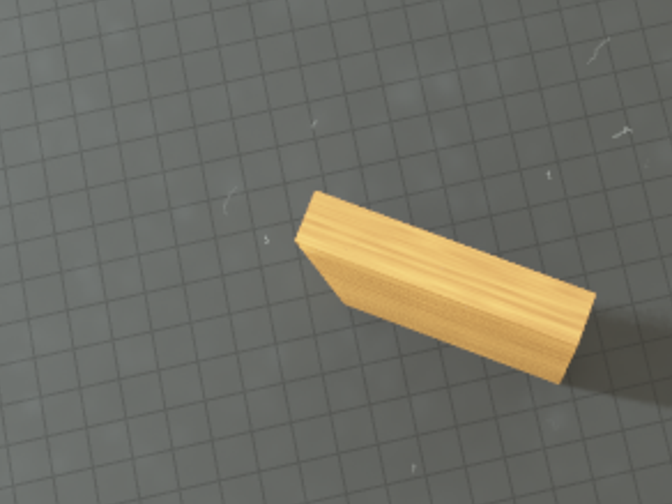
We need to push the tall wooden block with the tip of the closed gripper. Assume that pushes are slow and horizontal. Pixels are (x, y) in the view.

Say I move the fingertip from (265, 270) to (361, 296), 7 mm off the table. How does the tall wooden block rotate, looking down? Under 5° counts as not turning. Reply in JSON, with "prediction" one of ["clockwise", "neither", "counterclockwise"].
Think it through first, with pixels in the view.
In the view, it goes mostly right.
The center of mass is at (452, 299). Projected to the push's height, it's at (457, 322).
The push's line passes through the center of mass.
Pushing right, through the center of mass, slides it with almost no turn.
Answer: {"prediction": "neither"}
